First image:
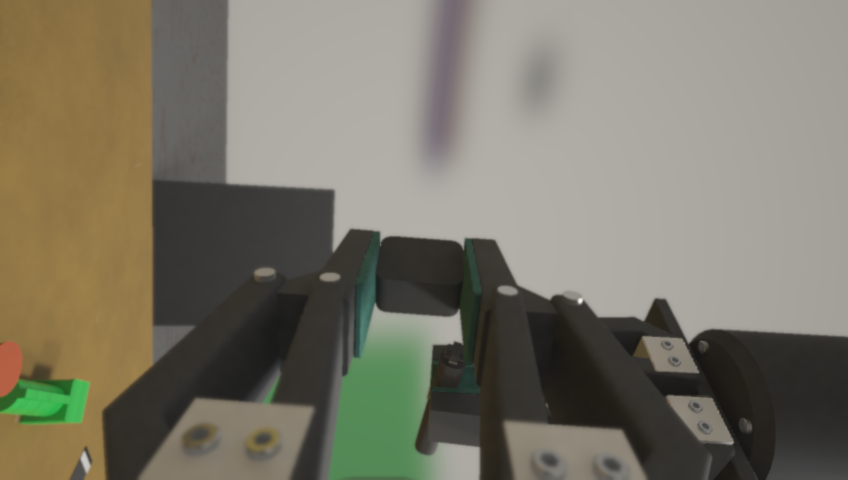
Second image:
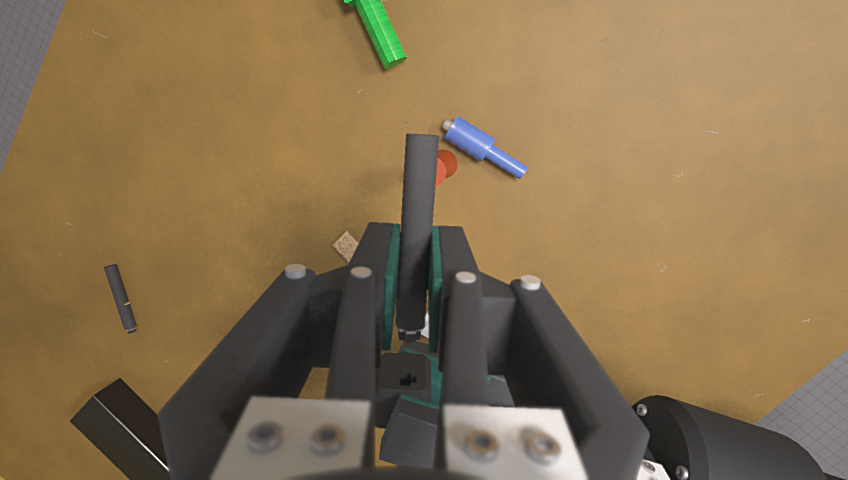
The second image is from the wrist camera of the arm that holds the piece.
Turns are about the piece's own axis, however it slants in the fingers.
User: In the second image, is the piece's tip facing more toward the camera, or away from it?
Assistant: Away

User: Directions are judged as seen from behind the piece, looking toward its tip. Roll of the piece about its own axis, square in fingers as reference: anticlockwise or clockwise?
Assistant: Anticlockwise
